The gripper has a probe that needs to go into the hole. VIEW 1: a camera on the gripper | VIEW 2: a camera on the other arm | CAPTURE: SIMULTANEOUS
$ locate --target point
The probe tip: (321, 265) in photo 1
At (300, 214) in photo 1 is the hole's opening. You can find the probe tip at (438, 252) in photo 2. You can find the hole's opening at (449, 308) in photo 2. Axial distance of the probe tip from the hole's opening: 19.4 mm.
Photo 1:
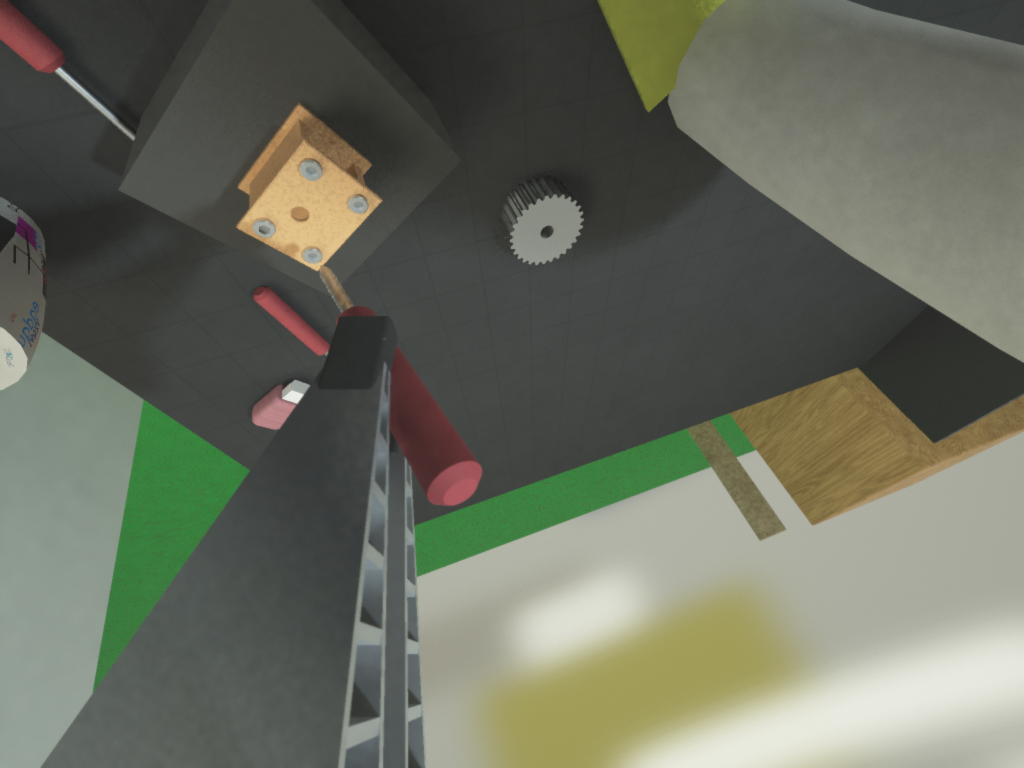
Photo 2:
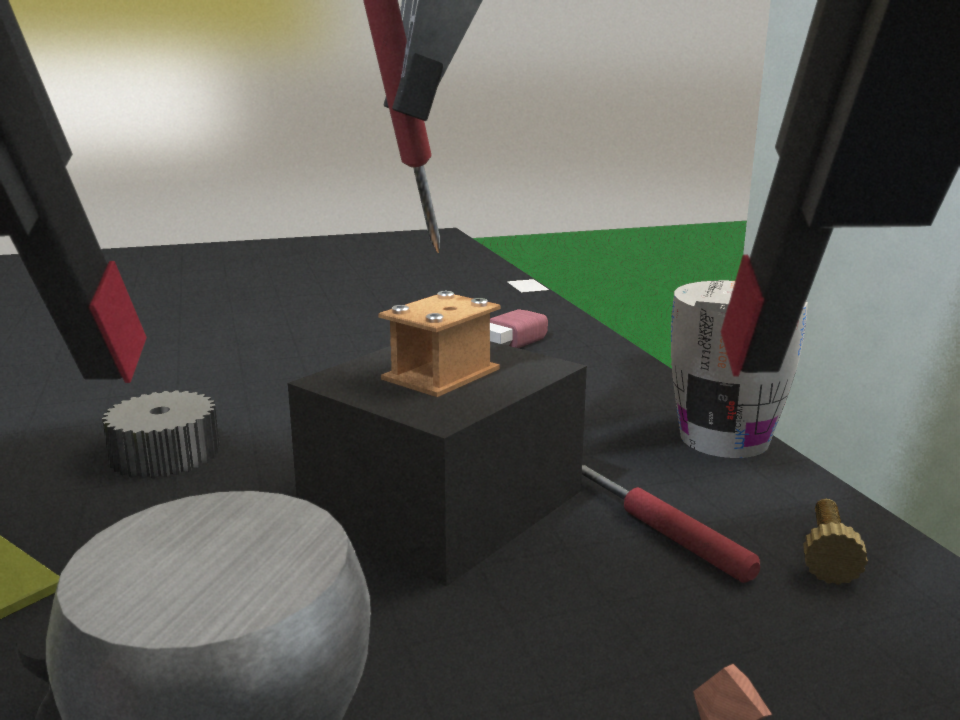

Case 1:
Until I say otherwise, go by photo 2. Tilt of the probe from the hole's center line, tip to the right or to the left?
right

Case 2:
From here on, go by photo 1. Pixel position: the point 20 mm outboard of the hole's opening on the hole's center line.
(304, 253)

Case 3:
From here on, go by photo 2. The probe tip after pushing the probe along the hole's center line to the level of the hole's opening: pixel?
(438, 304)

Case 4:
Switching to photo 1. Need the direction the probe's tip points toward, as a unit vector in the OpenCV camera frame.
[-0.53, -0.58, 0.61]

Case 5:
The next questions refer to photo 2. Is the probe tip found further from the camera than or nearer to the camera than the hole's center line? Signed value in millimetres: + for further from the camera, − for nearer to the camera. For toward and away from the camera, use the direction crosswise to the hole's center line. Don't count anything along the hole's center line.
4.9

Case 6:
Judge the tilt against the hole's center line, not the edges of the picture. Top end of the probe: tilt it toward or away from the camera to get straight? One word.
away

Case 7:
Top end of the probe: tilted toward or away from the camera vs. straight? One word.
toward

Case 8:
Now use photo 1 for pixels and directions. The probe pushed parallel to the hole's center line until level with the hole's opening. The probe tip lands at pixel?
(316, 228)

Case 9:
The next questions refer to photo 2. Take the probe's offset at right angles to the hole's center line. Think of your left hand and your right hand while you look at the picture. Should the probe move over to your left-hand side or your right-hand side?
It should move over to the right-hand side.

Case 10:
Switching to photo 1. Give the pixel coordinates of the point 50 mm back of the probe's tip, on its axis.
(376, 355)

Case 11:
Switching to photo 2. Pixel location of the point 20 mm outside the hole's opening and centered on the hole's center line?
(449, 253)

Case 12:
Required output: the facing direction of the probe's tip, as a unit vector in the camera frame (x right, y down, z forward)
[0.18, 0.83, 0.53]

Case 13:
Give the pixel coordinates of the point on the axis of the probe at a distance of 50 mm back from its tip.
(407, 116)
